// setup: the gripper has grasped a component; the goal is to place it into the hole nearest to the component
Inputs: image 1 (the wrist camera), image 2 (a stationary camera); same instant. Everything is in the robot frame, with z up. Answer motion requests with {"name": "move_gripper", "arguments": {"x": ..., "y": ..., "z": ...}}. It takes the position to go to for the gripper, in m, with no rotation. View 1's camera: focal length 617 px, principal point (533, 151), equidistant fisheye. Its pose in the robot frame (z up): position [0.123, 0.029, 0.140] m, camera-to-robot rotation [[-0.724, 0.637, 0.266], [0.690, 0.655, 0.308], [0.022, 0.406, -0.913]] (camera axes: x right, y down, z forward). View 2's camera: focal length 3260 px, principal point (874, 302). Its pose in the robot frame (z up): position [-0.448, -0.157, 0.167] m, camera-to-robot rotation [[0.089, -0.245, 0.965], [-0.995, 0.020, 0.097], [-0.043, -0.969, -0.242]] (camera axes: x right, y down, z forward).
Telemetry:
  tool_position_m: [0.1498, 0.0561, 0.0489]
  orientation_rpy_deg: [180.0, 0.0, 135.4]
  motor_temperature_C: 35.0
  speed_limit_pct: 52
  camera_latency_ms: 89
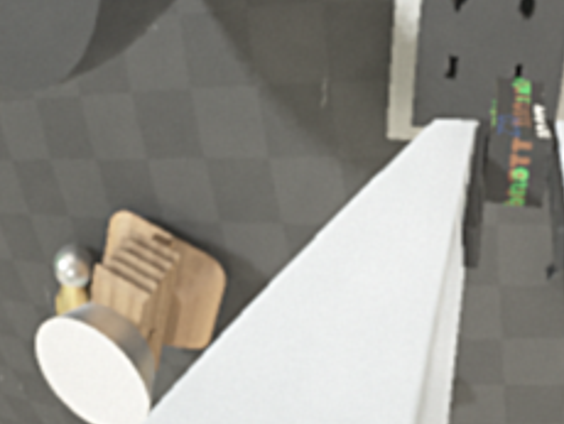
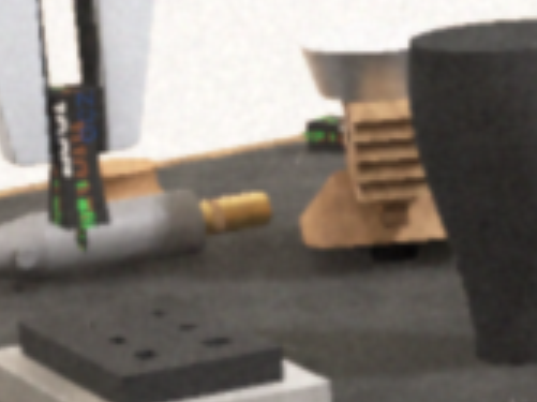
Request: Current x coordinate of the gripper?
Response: 0.1498
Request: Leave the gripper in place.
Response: {"name": "move_gripper", "arguments": {"x": 0.1498, "y": 0.0561, "z": 0.0489}}
